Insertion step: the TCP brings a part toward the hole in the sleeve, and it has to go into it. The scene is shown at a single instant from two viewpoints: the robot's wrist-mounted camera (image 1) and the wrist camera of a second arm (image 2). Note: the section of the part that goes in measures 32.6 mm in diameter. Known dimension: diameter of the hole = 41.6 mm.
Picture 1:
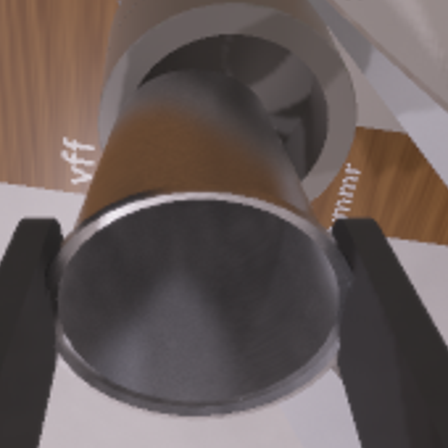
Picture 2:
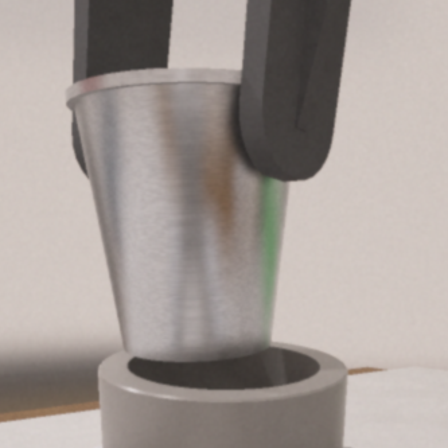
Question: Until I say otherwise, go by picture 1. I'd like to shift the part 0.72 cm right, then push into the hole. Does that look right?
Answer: Yes. It's already straight, so go ahead.
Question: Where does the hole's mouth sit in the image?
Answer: (227, 131)
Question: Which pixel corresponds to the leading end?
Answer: (192, 143)
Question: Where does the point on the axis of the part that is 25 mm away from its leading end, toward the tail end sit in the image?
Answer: (195, 218)
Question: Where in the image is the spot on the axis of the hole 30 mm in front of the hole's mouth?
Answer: (240, 216)
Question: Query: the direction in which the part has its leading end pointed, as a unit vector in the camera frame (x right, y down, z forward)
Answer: [0.00, -0.63, 0.77]
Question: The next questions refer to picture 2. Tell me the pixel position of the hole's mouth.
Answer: (224, 362)
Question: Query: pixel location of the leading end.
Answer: (198, 343)
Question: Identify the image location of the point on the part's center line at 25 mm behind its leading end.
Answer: (193, 227)
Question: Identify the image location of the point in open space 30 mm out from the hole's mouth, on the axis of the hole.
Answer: (225, 219)
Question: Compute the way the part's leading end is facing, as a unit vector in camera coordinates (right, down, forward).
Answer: [0.02, 0.96, 0.26]
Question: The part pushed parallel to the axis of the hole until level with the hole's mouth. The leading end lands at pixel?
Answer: (198, 357)
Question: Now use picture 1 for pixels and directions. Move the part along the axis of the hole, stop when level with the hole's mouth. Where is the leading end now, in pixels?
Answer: (192, 135)
